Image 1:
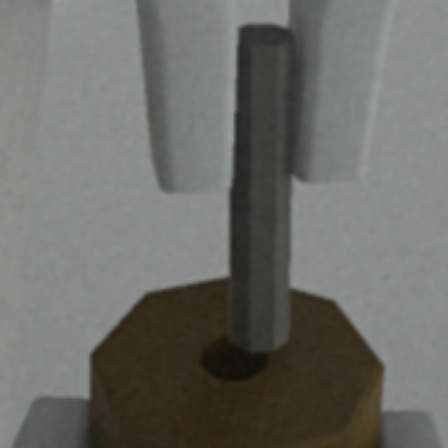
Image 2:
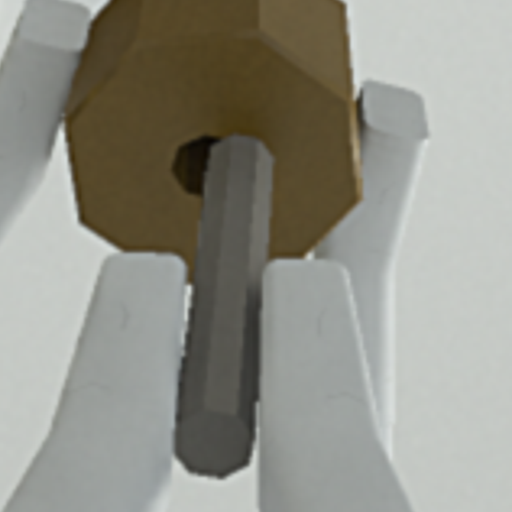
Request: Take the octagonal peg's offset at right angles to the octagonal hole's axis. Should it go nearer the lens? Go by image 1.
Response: Yes
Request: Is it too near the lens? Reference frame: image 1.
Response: No
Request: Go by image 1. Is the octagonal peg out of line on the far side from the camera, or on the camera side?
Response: On the far side from the camera, 3 mm.
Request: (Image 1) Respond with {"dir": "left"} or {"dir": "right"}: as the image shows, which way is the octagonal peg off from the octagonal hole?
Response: {"dir": "right"}
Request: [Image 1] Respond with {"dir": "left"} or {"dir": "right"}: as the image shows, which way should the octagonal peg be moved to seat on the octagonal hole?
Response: {"dir": "left"}
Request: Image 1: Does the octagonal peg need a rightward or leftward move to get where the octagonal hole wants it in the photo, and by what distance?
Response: Leftward, 3 mm
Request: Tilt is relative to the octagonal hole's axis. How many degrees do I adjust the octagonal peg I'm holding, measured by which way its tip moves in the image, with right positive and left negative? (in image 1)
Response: -2°
